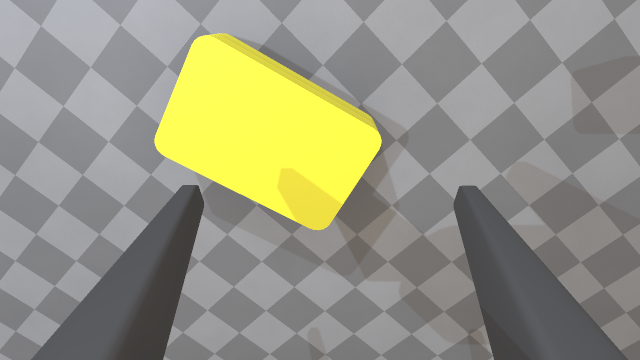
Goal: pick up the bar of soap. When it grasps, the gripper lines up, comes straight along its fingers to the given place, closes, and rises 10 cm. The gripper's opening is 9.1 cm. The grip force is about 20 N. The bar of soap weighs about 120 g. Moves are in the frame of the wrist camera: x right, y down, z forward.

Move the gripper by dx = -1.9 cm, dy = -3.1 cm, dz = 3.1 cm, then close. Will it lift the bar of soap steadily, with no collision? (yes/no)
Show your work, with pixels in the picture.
Open fingertips: [181, 122] and [388, 122]
Their height above the table: 3.2 cm
Way in: clear.
Between the pads: nothing. They close 0.3 cm short of it.
Answer: no
